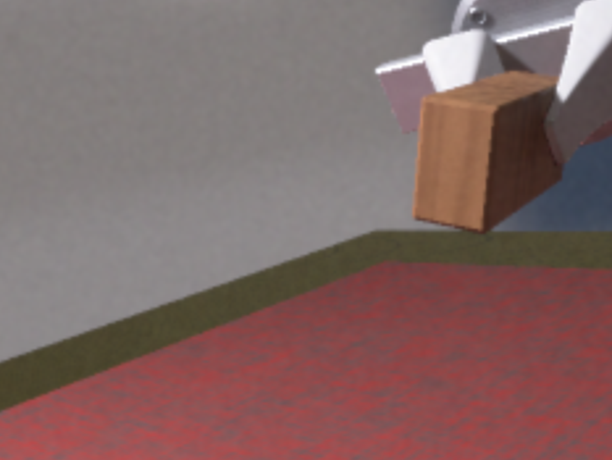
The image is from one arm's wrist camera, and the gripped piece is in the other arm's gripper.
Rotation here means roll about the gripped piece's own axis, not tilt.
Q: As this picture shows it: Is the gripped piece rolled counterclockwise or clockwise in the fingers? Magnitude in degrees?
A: Clockwise, 20°

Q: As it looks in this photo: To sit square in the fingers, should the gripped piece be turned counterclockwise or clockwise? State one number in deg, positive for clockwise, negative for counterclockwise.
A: -20

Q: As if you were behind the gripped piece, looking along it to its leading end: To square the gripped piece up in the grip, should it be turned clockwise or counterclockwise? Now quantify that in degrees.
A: Clockwise, 20°
